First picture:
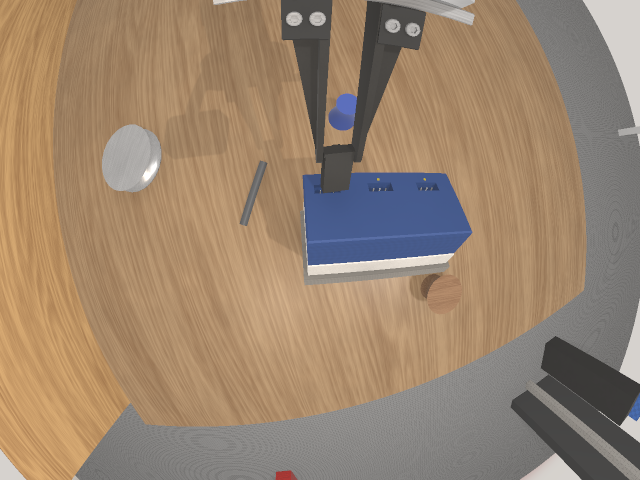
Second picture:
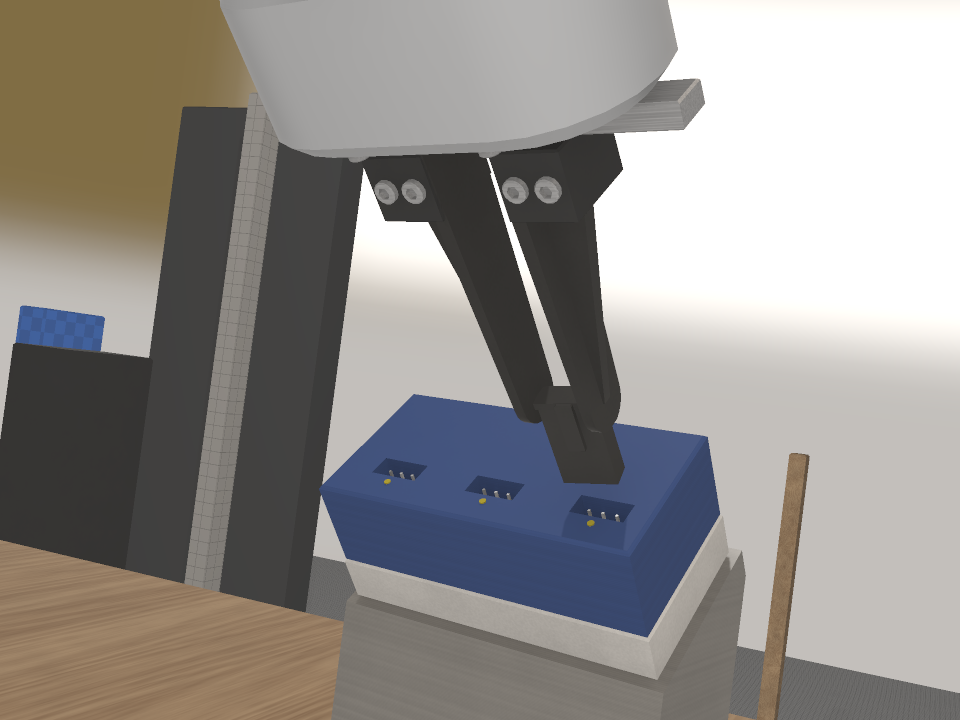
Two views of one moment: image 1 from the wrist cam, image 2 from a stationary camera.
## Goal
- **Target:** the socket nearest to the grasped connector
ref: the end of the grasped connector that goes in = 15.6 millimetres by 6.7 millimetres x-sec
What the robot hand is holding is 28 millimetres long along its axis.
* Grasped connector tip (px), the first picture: (334, 188)
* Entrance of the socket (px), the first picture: (327, 188)
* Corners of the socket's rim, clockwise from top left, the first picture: (313, 185), (339, 183), (340, 192), (314, 193)
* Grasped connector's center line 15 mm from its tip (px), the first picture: (336, 168)
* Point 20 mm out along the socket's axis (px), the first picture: (328, 165)
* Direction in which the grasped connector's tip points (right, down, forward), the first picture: [-0.04, 0.58, 0.82]
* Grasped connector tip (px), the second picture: (594, 475)
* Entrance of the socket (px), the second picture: (601, 508)
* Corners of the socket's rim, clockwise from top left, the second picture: (581, 494), (635, 505), (623, 522), (568, 511)
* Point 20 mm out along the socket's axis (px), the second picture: (587, 448)
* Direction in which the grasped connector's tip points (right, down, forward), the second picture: [0.30, 0.79, 0.53]
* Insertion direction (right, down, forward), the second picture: [0.23, 0.84, 0.49]
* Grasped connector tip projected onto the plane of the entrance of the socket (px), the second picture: (598, 494)
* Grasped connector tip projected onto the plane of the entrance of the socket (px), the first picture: (333, 194)

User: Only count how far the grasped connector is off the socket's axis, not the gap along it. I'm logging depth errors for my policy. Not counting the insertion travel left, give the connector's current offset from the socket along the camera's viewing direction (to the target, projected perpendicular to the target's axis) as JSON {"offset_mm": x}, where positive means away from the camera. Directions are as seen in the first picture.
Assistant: {"offset_mm": -4.6}

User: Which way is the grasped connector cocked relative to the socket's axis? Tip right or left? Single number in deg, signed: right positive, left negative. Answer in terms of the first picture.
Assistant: -1

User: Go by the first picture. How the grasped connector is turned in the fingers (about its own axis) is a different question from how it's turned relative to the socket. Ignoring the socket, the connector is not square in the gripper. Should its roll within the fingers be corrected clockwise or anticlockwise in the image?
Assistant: Clockwise

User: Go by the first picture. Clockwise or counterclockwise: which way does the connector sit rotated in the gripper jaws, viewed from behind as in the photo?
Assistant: Counterclockwise

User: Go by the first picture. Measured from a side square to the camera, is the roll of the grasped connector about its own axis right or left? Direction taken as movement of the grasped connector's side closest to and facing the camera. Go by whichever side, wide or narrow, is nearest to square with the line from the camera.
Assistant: Right

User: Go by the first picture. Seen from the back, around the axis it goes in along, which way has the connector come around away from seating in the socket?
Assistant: Counterclockwise

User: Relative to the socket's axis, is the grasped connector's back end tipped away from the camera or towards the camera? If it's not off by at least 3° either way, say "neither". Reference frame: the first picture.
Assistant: Away

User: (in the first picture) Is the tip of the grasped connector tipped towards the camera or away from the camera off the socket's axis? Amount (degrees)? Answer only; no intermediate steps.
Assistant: 5° towards
